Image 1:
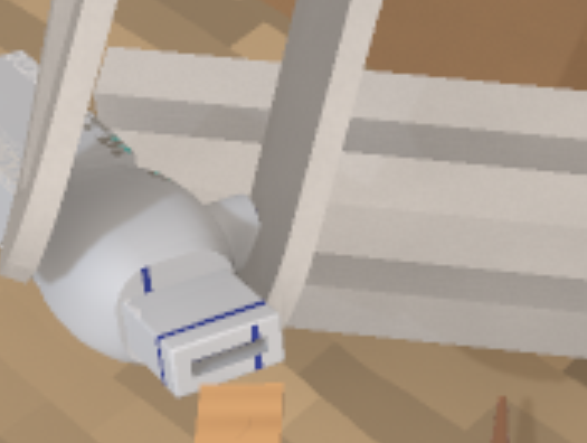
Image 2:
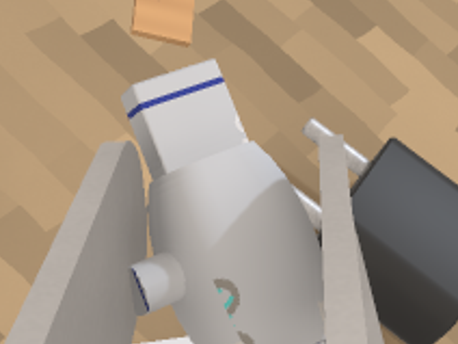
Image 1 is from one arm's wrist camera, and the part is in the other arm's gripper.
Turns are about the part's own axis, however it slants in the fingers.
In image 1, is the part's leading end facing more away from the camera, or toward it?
toward
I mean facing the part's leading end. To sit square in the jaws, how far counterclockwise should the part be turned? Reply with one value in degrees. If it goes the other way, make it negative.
-29.4
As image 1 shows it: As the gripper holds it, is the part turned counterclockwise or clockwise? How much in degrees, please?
counterclockwise, 29.4°
